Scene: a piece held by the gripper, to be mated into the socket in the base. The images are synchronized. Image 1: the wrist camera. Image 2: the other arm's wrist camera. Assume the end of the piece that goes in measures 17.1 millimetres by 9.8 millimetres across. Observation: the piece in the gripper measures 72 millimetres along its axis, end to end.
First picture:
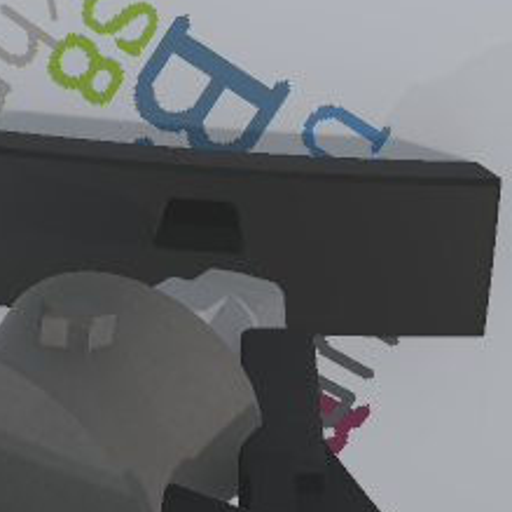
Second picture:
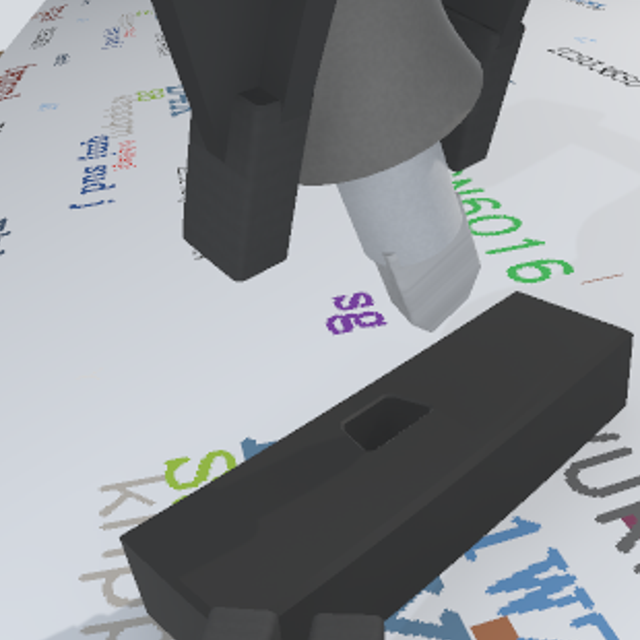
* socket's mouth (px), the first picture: (198, 226)
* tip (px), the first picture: (254, 293)
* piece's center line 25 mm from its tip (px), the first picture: (189, 346)
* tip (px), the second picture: (439, 307)
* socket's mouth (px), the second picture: (383, 418)
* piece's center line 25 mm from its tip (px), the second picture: (403, 205)
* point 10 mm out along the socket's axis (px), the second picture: (380, 375)
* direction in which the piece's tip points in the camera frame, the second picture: [0.23, 0.72, 0.65]
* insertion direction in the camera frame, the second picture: [0.03, 0.91, 0.41]
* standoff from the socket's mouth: 21.4 mm
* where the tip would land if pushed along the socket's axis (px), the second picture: (443, 403)
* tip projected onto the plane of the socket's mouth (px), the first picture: (253, 258)

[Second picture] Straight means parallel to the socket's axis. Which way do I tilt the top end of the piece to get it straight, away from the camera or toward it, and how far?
Away from the camera, 17 degrees

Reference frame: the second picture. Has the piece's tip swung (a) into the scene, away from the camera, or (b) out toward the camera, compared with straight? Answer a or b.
a

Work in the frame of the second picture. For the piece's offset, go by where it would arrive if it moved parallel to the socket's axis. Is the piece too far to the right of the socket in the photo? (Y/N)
Y

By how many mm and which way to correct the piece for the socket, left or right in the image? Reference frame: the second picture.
11.6 mm left

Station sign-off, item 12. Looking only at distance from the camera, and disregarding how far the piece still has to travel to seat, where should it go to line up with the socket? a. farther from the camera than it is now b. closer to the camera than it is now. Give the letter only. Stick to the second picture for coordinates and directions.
b

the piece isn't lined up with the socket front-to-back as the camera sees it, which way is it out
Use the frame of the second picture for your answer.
back, away from the camera

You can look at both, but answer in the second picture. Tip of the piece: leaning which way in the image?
Right

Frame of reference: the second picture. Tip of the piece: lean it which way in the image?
Left

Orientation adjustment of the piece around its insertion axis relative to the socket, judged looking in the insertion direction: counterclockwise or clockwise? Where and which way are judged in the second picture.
counterclockwise
